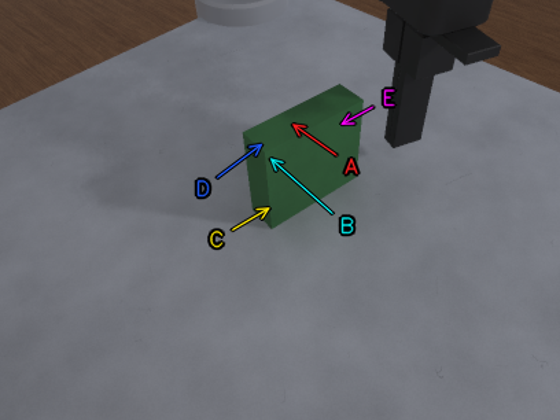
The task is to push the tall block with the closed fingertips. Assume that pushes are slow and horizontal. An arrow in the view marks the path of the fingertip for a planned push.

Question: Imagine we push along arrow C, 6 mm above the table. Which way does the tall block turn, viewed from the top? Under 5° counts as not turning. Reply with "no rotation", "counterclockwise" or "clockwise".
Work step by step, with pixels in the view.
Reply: The push goes from (232, 229) to (268, 208).
In the view, it goes mostly right.
The center of mass is at (305, 157). Projected to the push's height, it's at (305, 186).
The push's line passes through the center of mass.
Pushing right, through the center of mass, slides it with almost no turn.
Answer: no rotation
